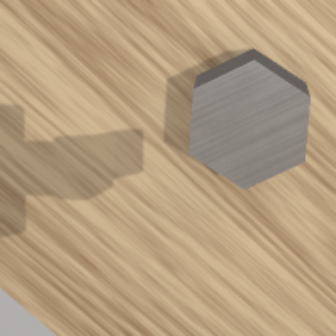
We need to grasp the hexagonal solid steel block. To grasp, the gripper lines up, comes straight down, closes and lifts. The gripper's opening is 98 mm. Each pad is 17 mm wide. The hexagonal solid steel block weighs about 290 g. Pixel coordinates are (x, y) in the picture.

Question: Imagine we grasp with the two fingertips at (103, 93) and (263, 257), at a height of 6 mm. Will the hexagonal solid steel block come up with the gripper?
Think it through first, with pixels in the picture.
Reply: Way in: clear.
Between the pads: nothing. They close 5 mm to the side of it.
Answer: No.
